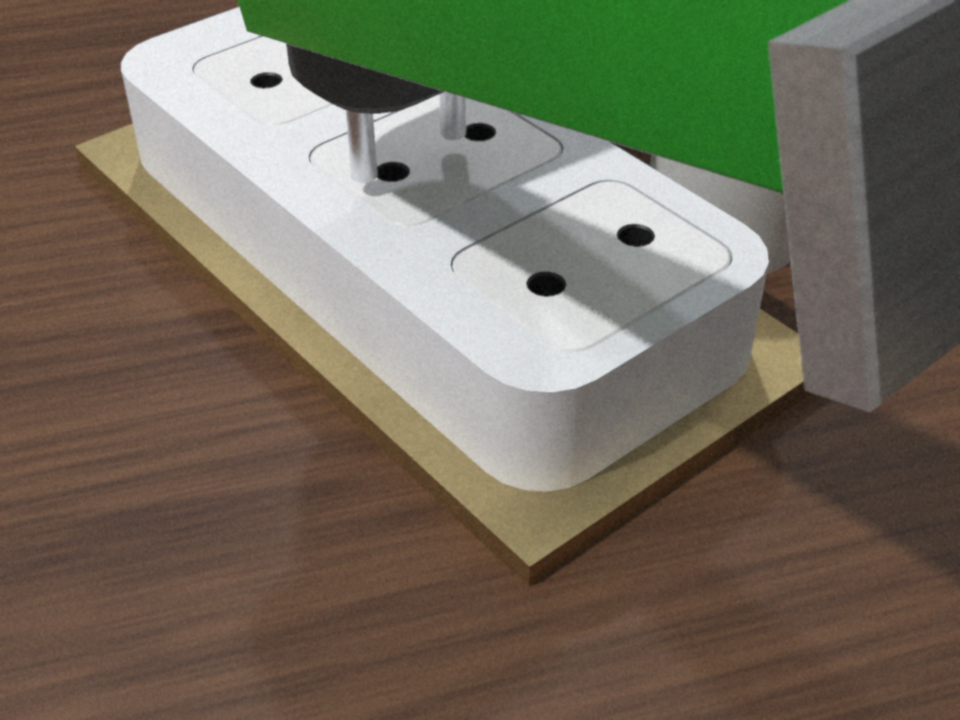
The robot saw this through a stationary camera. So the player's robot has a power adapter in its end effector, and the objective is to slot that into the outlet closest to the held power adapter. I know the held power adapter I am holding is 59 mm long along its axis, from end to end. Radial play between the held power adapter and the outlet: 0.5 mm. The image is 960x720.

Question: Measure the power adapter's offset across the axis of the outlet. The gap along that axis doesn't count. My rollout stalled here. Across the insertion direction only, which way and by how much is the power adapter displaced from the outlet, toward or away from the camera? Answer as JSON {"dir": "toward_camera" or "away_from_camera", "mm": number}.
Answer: {"dir": "toward_camera", "mm": 6}
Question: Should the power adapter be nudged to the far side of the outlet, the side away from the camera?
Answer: Yes
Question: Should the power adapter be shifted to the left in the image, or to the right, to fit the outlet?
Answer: It should be shifted to the right.
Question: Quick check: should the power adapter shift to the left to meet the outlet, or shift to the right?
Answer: It should shift to the right.
